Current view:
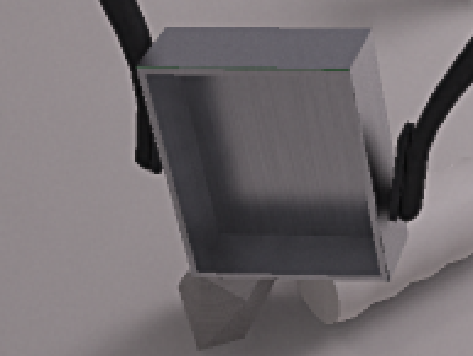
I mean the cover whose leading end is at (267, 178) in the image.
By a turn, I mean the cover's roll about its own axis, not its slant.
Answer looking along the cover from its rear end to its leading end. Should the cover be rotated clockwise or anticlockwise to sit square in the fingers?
anticlockwise
